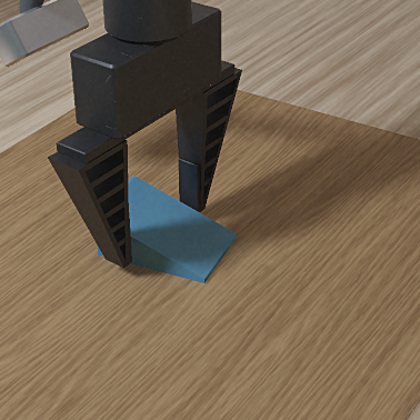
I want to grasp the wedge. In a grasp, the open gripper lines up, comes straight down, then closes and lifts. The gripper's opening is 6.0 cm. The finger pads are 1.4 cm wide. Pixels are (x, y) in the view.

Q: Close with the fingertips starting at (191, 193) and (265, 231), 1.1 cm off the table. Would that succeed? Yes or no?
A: No
